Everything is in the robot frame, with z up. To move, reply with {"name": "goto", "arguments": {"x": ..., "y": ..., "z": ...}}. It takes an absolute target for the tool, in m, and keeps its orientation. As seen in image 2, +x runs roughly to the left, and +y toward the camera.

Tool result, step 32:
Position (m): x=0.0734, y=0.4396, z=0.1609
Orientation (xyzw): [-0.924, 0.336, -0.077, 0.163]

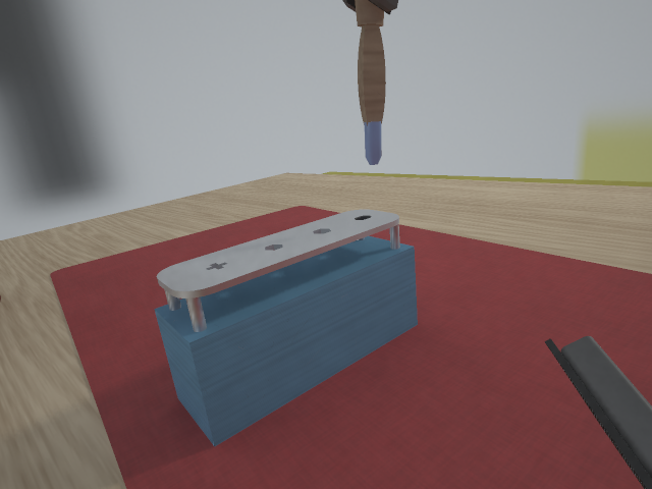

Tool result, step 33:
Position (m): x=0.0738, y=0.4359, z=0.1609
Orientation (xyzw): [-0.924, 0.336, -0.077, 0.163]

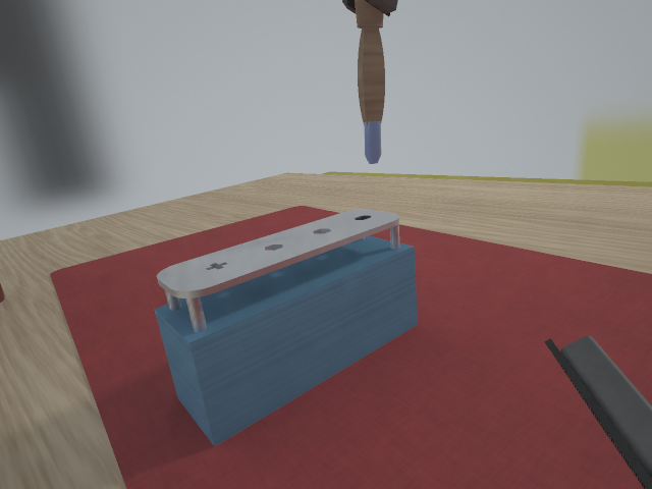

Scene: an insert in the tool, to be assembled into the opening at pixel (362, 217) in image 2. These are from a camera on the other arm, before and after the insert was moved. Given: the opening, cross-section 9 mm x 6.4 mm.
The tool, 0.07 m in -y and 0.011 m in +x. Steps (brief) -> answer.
Now at x=0.0738, y=0.4359, z=0.1609
Move by x=0.0110, y=-0.0700, z=0.0000
x: 0.0738 + 0.0110 = 0.0848
y: 0.4359 - 0.0700 = 0.3659
z: 0.1609 + 0.0000 = 0.1609
Answer: {"name": "goto", "arguments": {"x": 0.0848, "y": 0.3659, "z": 0.1609}}
